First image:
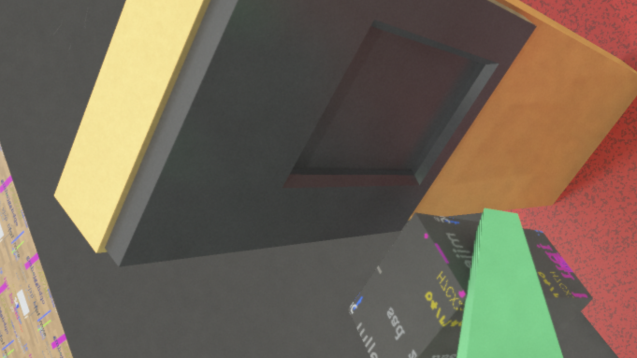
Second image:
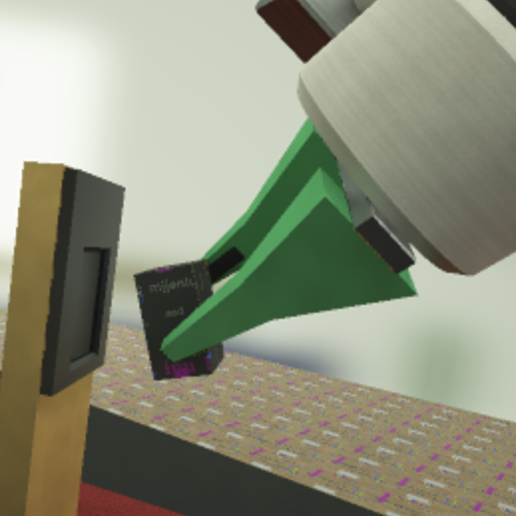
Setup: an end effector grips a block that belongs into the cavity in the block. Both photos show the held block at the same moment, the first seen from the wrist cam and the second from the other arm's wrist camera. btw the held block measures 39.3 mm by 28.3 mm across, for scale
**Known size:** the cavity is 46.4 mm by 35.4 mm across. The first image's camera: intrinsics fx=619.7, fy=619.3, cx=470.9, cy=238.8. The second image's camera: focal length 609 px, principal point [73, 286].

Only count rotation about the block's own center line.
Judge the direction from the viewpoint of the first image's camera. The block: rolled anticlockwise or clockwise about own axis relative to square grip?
Clockwise
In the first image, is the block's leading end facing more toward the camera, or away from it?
Away
